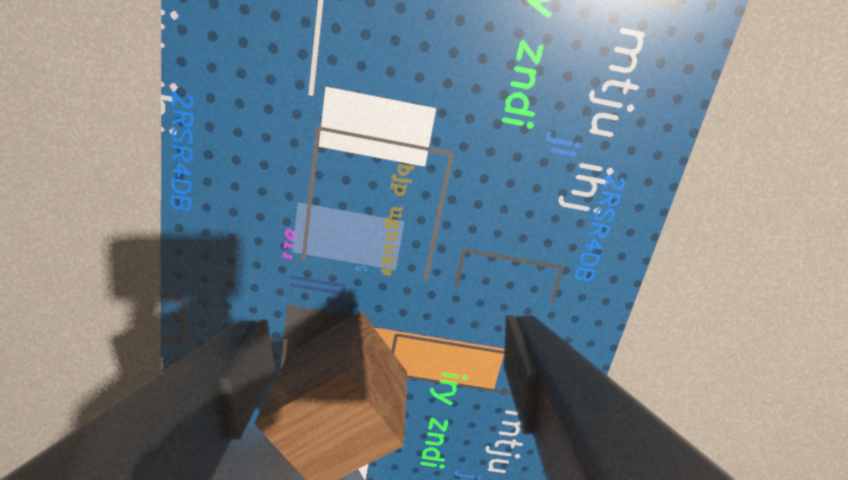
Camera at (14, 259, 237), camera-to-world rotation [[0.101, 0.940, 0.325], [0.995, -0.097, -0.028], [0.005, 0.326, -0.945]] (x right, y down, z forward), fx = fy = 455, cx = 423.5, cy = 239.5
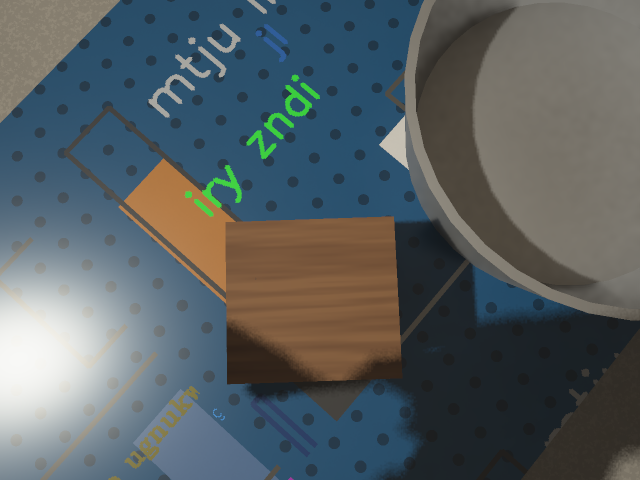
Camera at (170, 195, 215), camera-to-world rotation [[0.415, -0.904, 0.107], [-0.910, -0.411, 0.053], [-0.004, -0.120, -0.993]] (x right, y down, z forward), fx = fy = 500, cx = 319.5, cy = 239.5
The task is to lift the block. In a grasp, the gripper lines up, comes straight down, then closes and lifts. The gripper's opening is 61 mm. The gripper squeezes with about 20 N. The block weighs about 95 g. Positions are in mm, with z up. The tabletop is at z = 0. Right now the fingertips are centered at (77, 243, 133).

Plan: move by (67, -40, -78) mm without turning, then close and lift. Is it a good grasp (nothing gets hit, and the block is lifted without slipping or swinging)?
No.

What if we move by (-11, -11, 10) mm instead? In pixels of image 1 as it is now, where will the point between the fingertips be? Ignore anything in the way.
(333, 330)

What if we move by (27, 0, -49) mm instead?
(405, 334)

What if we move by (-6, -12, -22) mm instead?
(350, 289)

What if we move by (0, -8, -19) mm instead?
(365, 311)
